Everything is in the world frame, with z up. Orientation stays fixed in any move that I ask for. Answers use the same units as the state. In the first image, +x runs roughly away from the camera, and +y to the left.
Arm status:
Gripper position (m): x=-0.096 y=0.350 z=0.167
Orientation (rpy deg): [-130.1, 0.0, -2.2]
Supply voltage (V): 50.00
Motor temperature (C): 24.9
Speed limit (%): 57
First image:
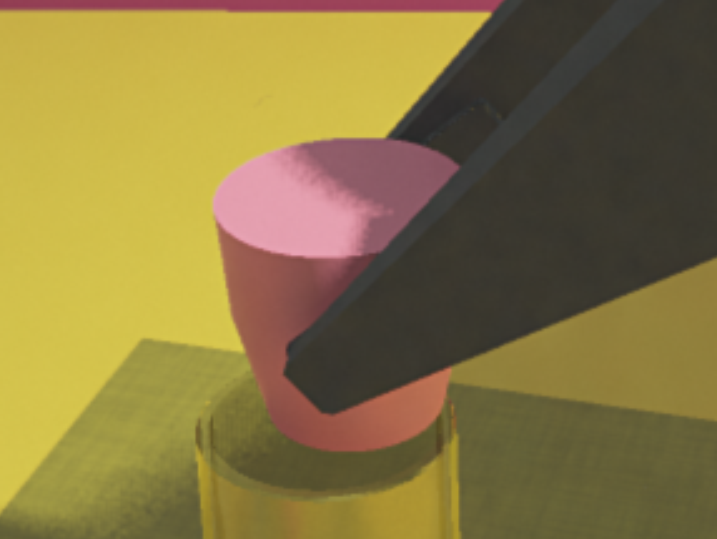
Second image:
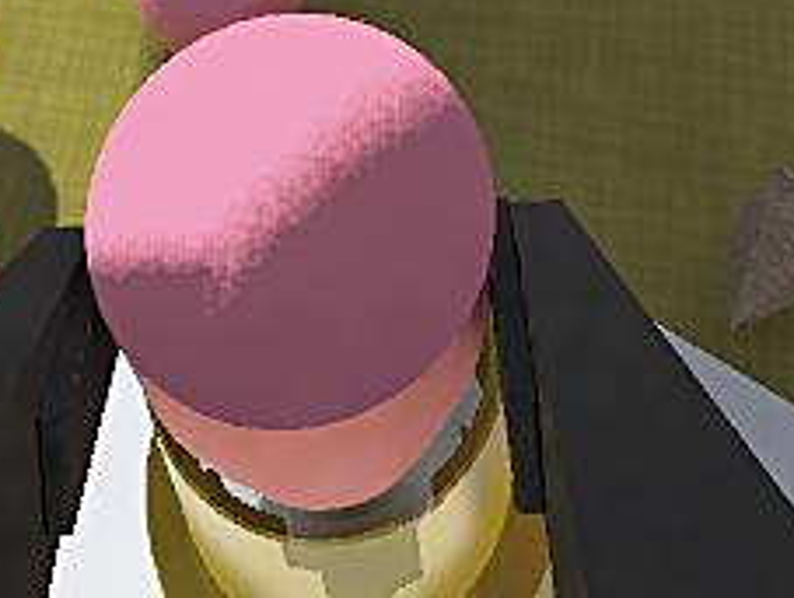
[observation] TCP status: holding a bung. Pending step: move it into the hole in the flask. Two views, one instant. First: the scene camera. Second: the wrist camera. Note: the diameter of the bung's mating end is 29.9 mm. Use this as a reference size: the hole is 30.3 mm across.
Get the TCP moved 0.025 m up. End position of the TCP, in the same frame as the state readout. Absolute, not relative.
x=-0.096 y=0.350 z=0.192
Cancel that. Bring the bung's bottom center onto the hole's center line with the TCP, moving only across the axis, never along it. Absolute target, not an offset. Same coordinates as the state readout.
x=-0.096 y=0.354 z=0.167
